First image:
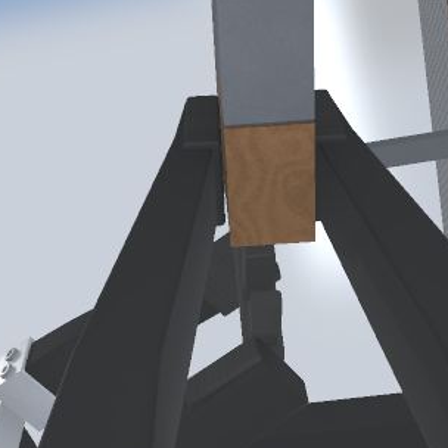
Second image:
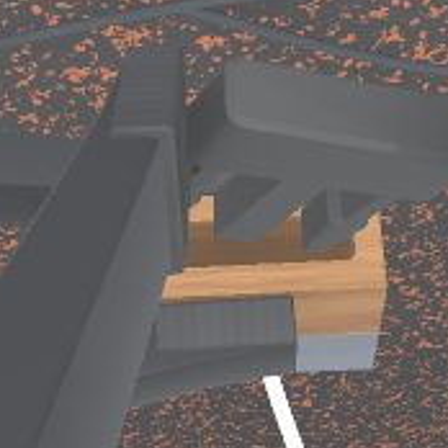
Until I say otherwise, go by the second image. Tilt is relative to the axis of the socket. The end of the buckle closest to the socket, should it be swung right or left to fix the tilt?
It should be swung right.
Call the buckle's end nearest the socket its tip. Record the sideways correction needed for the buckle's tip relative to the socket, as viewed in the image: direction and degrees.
Right, 27°
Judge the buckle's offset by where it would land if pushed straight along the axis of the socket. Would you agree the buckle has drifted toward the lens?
Yes
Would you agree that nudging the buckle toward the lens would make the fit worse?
Yes
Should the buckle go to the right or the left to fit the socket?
It should go to the right.
